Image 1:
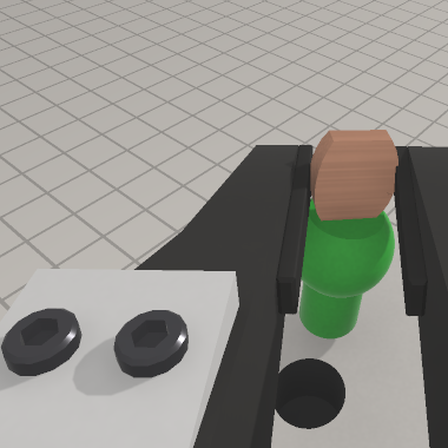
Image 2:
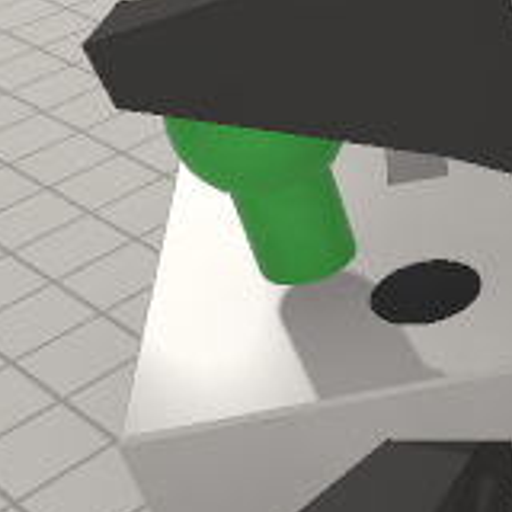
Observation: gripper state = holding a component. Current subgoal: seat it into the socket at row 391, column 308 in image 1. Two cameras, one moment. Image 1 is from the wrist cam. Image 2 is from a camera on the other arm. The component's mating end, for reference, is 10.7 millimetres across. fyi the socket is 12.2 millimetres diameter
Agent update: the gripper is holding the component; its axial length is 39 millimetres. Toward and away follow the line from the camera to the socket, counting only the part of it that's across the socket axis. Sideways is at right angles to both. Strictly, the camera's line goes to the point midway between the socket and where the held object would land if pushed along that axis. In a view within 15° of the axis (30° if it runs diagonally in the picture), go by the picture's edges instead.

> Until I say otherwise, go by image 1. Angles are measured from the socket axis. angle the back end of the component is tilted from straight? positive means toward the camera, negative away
-4°

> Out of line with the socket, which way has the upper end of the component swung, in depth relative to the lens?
Away from the lens

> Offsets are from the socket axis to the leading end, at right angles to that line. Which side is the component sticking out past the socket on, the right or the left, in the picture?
right

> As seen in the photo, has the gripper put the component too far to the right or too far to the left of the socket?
It has put it too far to the right.

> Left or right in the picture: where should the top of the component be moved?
Left

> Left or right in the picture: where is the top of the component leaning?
Right

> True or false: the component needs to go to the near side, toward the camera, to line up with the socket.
True

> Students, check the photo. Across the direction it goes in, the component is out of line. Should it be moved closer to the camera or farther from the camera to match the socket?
Closer

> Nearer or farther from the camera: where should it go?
nearer
